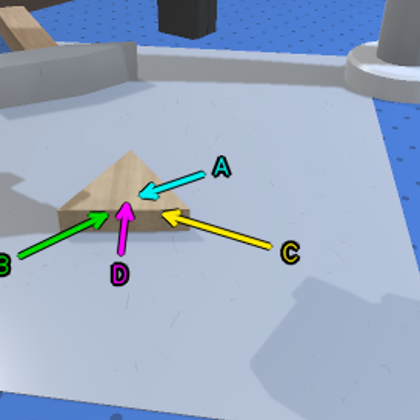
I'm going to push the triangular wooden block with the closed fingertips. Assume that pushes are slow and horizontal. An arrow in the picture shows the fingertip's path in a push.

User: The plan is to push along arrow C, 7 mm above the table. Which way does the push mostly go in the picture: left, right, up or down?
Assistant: left

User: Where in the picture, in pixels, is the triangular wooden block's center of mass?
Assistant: (127, 198)

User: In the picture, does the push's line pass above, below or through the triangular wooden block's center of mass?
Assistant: Through it

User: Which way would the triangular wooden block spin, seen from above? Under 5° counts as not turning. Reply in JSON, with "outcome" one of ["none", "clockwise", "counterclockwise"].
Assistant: {"outcome": "none"}
